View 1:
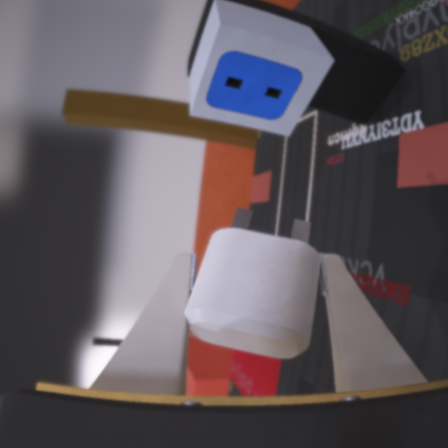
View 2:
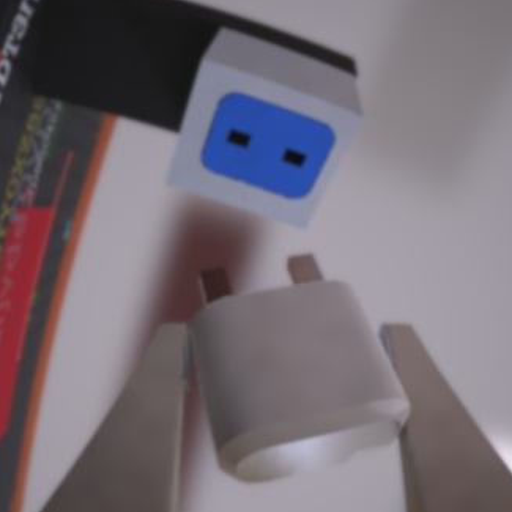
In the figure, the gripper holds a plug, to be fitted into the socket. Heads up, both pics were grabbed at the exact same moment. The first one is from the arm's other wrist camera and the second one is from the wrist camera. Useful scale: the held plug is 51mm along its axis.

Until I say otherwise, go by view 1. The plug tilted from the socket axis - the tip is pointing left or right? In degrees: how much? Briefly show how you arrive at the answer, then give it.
Tip at (273, 217)
50 mm back along its center line: (244, 339)
If it were straight, that would be at (297, 346)
The difference has a component of 48.6 px left
At about 3.24 px/mm, that's 48.6 / 3.24 = 15.0 mm
Its back end leans asin(15.0 / 50) = 17° that way, so its tip points right
=> 17° right

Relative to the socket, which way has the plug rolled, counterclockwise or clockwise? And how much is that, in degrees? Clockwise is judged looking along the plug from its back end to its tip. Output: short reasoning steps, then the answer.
Across its tip, its midline runs from (237, 209) to (309, 224)
Matched to the socket, that would run from (239, 202) to (305, 231)
So it's rolled about 18° counterclockwise
=> 18° counterclockwise

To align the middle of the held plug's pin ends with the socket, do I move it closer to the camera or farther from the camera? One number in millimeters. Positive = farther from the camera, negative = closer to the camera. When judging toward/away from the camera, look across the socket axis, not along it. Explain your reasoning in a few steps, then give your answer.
View 1: tip at (273, 217), socket at (254, 87)
View 2: tip at (255, 265), socket at (266, 148)
Let g be the gap along the axis, d the offset away from view 1's camera, and s the offset to the right in view 1
s ≈ -4.9 mm
In view 1 it looks 48.3 mm out along the axis: 0.54 g + 0.84 d + 0.02 s = 48.3
In view 2 it looks 28.7 mm out along the axis: 0.46 g - 0.83 d + 0.31 s = 28.7
Solving: g = 78.5 mm, d = 7.1 mm
=> -7.1

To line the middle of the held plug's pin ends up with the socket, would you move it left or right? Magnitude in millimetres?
4.9 mm right

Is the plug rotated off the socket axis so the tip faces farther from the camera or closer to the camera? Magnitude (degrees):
10° farther

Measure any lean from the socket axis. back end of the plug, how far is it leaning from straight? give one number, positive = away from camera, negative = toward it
-10°

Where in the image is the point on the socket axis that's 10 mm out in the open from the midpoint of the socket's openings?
(257, 97)

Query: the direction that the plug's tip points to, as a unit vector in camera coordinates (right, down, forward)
[0.24, -0.81, 0.54]

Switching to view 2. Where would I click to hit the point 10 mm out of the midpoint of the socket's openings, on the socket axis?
(264, 160)

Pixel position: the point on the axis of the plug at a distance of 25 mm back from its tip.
(284, 346)

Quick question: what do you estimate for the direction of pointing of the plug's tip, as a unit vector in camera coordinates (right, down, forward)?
[-0.24, -0.78, 0.58]

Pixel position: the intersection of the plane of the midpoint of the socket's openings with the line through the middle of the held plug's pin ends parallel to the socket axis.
(275, 128)

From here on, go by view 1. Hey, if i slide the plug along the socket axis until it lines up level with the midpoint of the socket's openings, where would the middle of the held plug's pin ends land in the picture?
(247, 100)

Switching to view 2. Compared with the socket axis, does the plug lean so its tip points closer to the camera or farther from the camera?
closer

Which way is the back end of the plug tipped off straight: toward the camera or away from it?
The back end is tipped away from the camera.

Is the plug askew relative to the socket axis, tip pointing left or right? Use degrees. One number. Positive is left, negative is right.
20

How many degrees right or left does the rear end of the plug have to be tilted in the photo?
20° left.
